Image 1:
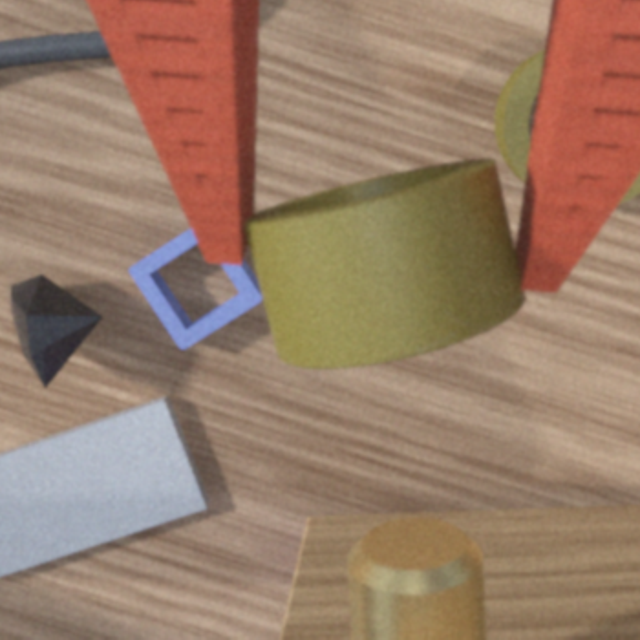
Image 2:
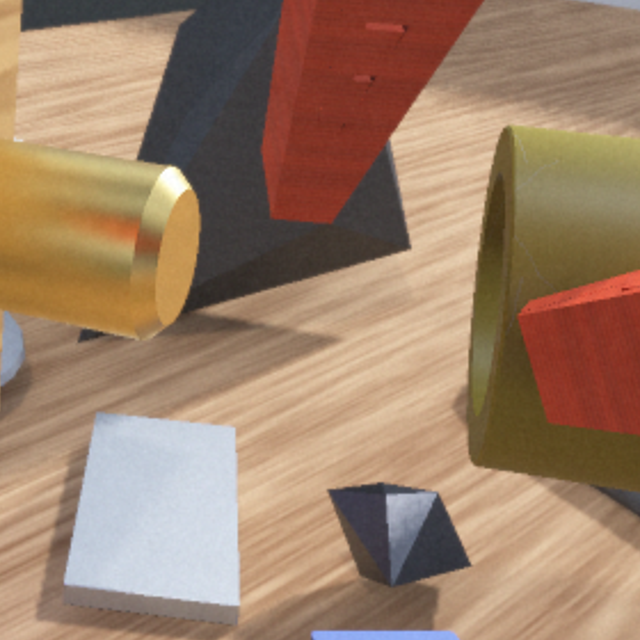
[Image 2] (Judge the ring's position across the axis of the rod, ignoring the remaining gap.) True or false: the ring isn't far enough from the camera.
True

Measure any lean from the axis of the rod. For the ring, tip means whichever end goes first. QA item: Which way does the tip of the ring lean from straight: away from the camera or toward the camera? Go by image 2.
The tip leans 10° toward the camera.

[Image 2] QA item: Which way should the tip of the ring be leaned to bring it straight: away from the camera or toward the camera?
The tip should be leaned 10° away from the camera.

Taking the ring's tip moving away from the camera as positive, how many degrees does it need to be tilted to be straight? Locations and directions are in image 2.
10°

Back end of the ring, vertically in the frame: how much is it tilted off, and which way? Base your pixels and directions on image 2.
3°, up

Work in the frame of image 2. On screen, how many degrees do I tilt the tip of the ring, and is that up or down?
3°, up

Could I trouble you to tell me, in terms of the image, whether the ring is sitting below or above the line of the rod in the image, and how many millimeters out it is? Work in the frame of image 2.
Above, 2.2 mm

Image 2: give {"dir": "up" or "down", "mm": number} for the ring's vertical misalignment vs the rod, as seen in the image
{"dir": "up", "mm": 2.2}
